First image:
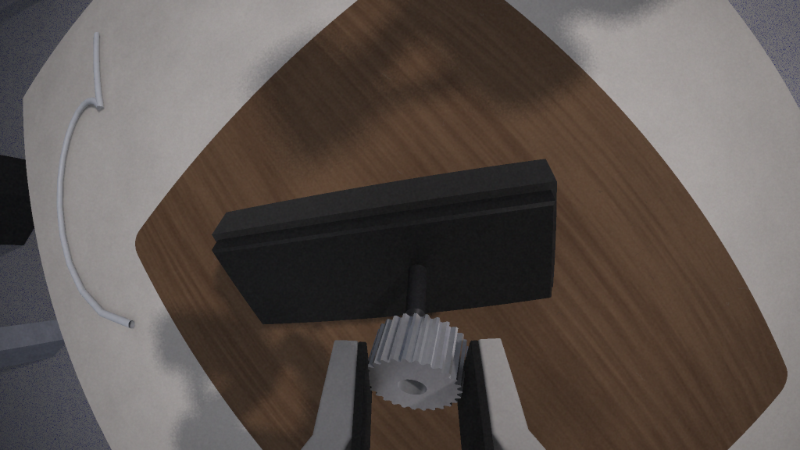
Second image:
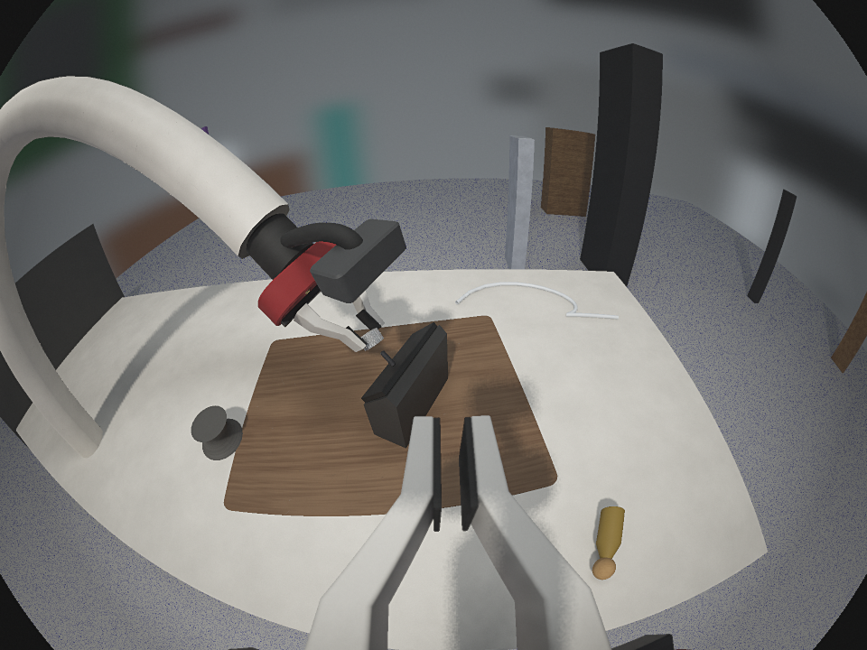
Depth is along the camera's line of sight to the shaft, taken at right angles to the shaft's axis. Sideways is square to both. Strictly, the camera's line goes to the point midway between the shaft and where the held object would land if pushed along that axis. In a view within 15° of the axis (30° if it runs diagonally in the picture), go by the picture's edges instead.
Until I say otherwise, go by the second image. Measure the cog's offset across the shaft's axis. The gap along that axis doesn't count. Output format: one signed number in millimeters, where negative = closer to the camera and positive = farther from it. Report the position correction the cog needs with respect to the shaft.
4.7
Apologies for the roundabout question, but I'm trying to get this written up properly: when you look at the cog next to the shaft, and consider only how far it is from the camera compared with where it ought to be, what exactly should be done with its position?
Move it farther from the camera
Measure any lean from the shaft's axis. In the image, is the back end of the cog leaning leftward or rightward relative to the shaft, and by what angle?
Rightward, 8°
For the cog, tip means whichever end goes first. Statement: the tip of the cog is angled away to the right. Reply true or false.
false
